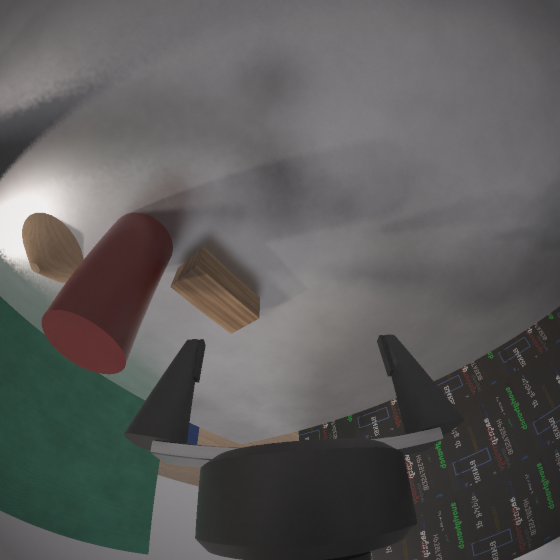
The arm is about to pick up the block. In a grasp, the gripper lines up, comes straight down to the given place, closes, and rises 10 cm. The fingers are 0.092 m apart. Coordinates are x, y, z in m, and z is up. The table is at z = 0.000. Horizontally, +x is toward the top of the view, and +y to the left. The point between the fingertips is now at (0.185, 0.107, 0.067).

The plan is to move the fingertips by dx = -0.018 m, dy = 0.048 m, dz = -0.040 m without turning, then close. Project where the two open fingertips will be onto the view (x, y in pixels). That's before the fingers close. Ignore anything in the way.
(153, 311) and (285, 311)

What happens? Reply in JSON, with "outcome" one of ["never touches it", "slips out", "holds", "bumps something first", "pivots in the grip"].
{"outcome": "never touches it"}

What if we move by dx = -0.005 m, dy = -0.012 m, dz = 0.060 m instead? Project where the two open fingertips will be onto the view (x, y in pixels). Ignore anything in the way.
(218, 459) and (428, 441)

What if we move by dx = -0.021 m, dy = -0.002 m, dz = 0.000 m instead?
(215, 364) and (371, 360)

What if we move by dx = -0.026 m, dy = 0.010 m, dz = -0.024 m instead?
(203, 336) and (344, 334)

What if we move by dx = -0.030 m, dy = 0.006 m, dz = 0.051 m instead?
(194, 451) and (372, 446)

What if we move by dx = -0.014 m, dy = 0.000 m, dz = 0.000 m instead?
(210, 357) and (371, 353)

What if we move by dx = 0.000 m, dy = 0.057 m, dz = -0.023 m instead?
(126, 309) and (271, 310)

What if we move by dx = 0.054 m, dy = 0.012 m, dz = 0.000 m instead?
(154, 257) and (380, 254)
